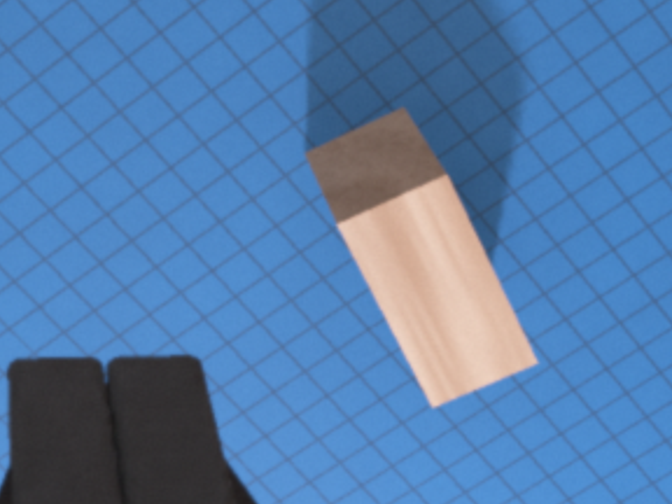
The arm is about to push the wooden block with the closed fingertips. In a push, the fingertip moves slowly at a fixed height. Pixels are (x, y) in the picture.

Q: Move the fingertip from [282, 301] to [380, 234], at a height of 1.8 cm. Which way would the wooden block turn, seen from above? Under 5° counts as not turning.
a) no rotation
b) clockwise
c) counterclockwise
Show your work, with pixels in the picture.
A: In the picture, it goes mostly right.
The center of mass is at [418, 255]. Projected to the push's height, it's at [423, 265].
The push's line passes above the center of mass.
Pushing right, above the center of mass, turns it clockwise.
Answer: b
